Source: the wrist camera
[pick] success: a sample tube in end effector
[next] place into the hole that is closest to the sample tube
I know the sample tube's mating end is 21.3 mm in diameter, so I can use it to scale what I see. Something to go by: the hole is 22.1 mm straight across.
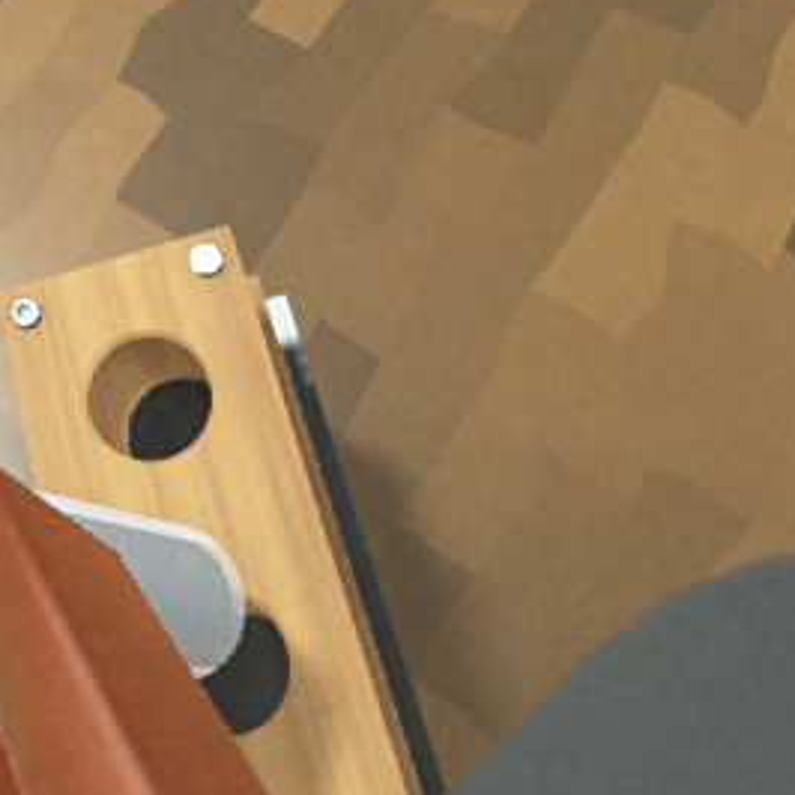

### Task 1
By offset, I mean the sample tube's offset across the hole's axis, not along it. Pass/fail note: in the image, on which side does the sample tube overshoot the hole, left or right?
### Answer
Right
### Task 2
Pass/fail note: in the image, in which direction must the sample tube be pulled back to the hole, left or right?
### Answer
Left
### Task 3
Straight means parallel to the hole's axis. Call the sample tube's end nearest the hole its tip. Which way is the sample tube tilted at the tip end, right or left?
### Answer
Right
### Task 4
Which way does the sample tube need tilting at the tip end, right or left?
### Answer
Left
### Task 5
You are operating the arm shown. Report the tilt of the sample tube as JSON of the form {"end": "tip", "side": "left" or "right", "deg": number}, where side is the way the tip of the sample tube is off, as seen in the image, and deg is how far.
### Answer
{"end": "tip", "side": "right", "deg": 15}
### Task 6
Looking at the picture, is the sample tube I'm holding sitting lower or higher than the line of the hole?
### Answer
higher
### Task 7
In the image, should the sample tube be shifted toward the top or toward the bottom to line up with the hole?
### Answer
Toward the bottom
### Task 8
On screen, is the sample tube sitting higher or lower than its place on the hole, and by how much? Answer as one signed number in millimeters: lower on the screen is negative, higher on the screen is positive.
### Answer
+5 mm
